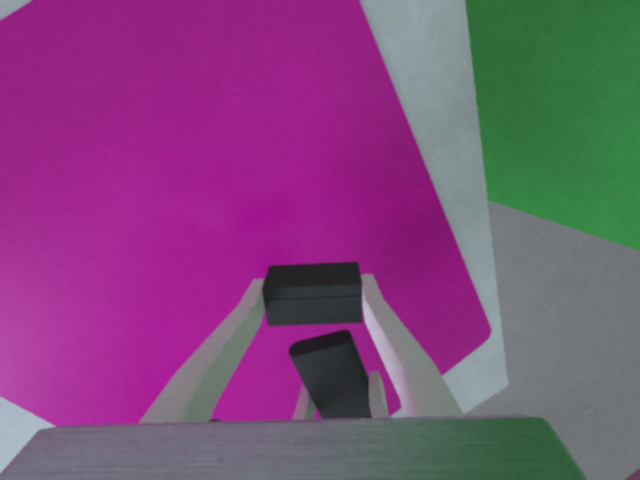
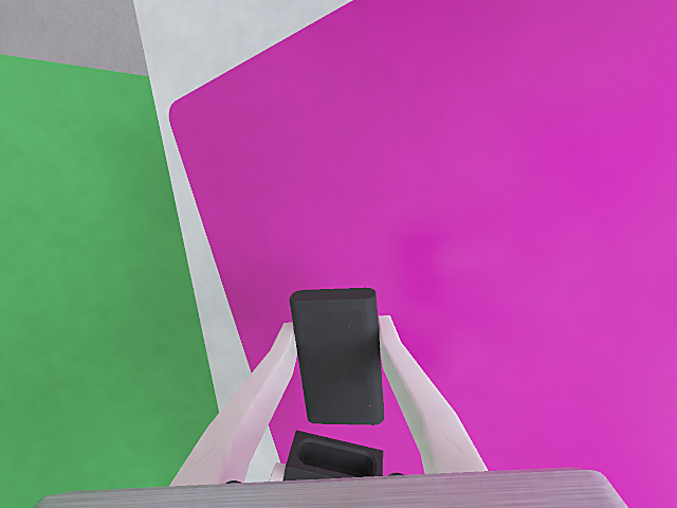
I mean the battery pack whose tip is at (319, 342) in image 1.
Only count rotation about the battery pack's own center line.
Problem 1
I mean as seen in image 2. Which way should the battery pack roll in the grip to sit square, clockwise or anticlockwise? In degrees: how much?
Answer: 5.8° anticlockwise
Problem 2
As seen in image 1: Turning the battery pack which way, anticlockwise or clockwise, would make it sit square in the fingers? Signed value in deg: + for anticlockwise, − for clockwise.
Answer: -5.8
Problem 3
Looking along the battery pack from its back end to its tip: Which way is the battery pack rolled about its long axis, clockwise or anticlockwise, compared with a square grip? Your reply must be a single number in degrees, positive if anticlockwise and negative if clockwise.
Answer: -5.8
